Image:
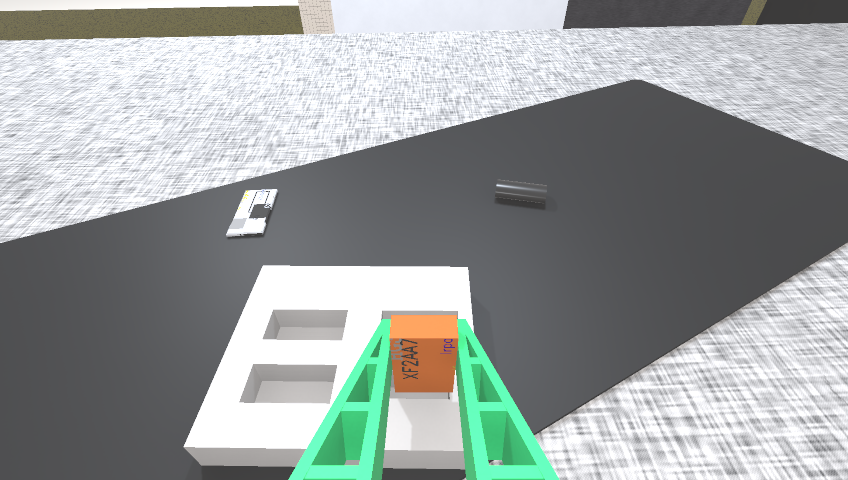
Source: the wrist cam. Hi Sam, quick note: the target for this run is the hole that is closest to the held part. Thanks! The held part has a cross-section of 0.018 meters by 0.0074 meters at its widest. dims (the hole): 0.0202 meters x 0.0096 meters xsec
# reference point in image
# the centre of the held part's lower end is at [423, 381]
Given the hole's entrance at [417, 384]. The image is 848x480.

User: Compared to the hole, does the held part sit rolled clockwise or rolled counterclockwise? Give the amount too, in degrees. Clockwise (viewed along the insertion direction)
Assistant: counterclockwise, 0.9°
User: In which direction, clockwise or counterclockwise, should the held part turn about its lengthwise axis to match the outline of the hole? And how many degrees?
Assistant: clockwise, 0.9°
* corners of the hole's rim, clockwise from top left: [387, 370], [448, 371], [449, 399], [384, 398]
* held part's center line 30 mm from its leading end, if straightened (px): [423, 324]
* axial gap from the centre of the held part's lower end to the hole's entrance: 1 mm
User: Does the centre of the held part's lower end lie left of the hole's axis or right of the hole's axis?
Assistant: right
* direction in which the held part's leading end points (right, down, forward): [0.00, 0.72, 0.69]
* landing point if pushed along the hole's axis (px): [424, 384]
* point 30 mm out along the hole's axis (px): [415, 327]
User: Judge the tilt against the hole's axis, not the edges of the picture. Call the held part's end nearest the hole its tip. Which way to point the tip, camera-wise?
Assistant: Toward the camera.
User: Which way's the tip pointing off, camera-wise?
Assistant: Away from the camera.
